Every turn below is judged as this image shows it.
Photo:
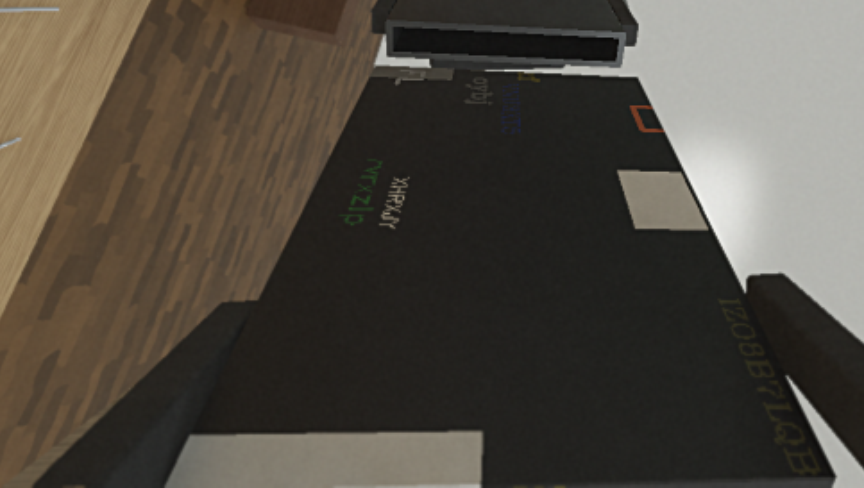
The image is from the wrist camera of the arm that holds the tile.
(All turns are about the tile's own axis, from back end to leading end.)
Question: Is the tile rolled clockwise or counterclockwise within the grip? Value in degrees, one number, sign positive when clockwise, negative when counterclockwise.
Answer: +4
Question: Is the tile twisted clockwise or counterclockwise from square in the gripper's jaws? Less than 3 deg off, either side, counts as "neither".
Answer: clockwise
